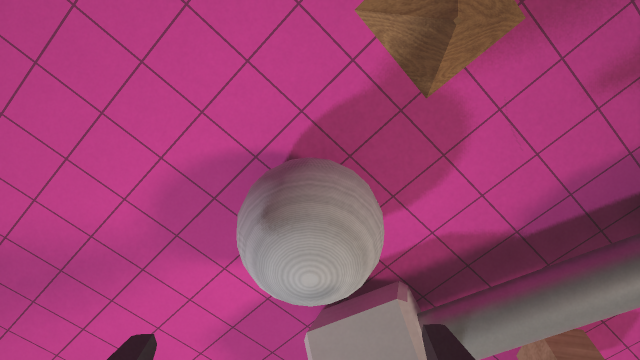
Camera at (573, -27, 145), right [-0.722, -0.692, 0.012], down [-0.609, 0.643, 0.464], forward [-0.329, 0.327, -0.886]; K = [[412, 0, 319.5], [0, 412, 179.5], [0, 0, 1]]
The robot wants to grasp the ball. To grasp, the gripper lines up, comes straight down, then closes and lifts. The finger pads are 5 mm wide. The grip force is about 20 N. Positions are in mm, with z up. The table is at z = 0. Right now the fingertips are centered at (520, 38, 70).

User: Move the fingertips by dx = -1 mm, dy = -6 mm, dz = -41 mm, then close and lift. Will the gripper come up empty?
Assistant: No

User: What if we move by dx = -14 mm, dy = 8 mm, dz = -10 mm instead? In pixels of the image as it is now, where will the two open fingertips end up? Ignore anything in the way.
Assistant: (192, 348) and (424, 341)

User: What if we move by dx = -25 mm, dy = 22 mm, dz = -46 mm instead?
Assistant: (218, 303) and (392, 297)
